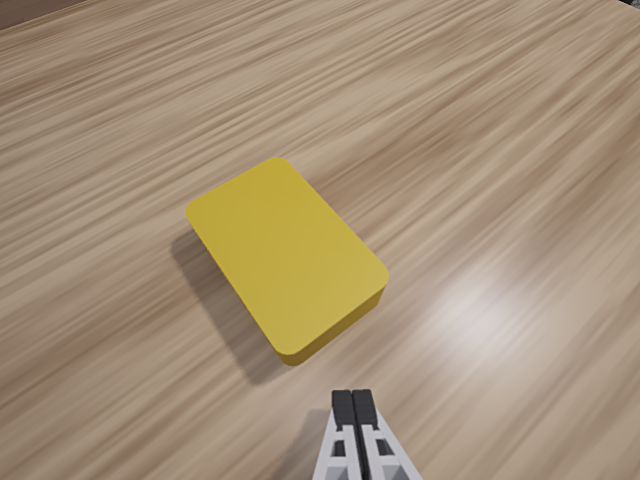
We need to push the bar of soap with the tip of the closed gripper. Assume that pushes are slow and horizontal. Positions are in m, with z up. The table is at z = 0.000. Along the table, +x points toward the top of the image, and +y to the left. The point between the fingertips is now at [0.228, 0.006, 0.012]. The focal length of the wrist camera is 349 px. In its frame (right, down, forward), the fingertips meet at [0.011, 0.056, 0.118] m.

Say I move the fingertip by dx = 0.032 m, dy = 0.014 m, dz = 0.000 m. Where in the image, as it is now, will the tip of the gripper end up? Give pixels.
[309, 312]

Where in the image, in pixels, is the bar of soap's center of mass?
[284, 253]

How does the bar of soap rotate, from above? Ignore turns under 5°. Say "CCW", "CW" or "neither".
neither
